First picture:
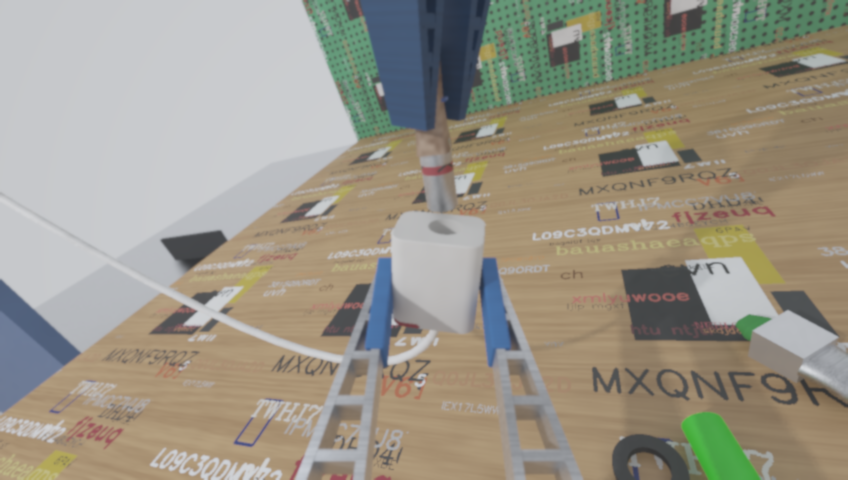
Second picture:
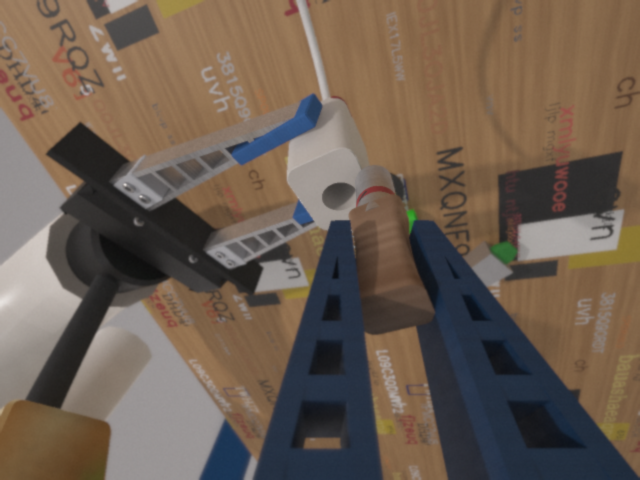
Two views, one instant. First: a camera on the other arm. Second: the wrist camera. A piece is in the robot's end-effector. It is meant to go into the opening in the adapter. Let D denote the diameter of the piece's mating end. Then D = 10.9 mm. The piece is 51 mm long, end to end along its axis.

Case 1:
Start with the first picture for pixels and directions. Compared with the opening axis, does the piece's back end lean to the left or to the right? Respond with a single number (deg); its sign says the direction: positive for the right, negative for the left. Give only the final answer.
-10
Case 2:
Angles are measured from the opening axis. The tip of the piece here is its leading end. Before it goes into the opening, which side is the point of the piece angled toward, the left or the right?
It's angled toward the right.
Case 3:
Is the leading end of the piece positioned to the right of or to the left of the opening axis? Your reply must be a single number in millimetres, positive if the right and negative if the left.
-1
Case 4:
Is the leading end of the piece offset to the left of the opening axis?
yes
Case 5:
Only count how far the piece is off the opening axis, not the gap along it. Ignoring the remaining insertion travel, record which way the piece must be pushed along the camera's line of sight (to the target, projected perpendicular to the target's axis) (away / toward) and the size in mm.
Toward, 12 mm
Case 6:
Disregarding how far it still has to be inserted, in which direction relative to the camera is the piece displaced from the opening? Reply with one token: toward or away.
away
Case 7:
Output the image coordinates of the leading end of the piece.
[442, 206]
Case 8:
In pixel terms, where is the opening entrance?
[445, 226]
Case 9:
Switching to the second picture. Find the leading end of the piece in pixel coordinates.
[373, 181]
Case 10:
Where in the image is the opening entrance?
[339, 197]
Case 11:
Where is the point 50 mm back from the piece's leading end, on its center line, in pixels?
[392, 309]
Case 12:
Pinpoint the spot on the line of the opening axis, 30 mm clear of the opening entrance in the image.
[347, 270]
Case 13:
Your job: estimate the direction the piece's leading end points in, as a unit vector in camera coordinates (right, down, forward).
[0.07, -0.62, 0.78]
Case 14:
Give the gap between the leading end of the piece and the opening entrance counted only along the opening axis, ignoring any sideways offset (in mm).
2 mm
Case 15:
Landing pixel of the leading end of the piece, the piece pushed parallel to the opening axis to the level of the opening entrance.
[372, 177]
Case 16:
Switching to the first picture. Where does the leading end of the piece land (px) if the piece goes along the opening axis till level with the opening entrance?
[442, 211]
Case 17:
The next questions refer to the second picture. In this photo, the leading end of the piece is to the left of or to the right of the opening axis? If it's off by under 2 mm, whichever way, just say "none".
right
